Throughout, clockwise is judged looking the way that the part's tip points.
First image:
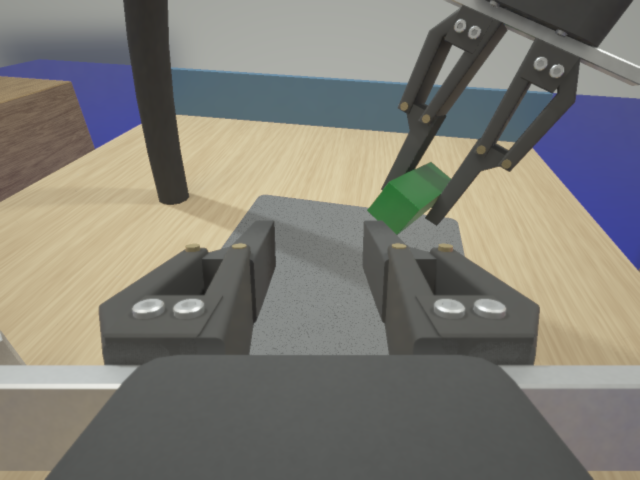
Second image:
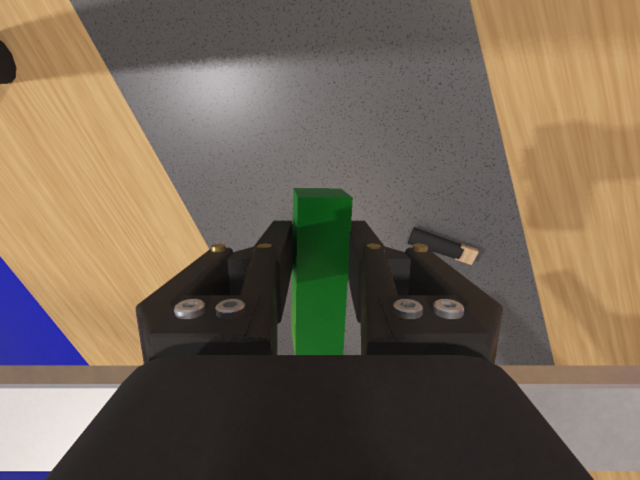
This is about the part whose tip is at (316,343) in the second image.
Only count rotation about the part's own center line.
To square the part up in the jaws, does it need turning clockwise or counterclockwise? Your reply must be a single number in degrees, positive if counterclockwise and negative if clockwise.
-9
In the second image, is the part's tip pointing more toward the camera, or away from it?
Away
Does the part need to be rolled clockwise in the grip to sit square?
Yes
